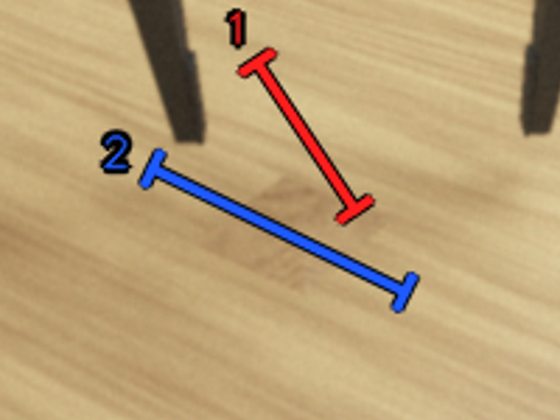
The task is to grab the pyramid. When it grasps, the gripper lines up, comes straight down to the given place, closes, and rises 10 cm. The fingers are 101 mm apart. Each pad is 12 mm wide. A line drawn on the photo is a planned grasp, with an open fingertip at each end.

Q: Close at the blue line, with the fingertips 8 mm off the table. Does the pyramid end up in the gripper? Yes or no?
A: No
